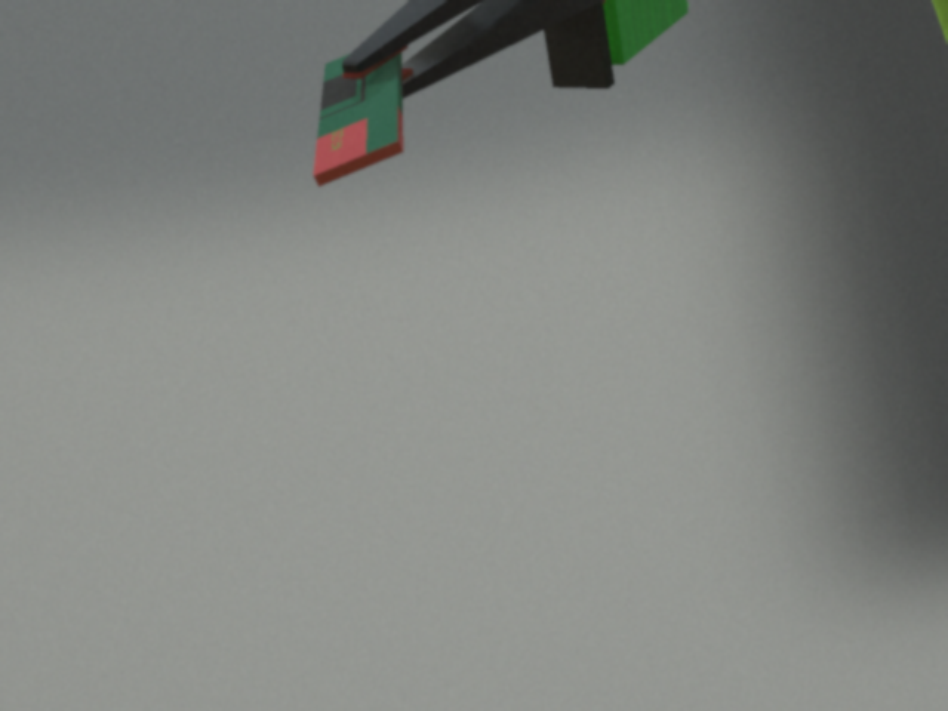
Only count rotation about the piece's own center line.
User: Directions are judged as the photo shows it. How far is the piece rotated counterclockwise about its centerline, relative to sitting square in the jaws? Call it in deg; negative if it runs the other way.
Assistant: +13
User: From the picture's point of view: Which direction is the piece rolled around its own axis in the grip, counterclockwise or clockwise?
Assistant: Counterclockwise
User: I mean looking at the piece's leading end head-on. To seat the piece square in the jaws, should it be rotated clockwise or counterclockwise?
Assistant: Clockwise
